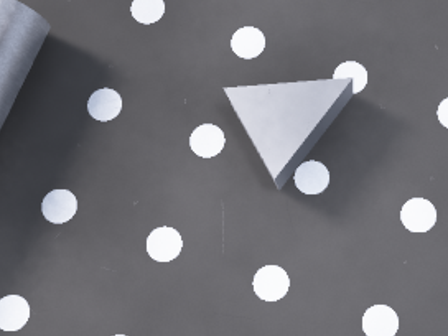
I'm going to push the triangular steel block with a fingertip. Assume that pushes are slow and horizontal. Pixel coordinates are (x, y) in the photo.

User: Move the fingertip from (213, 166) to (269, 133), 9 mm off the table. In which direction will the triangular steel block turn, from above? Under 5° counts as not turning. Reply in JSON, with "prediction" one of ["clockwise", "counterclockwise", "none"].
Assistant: {"prediction": "none"}
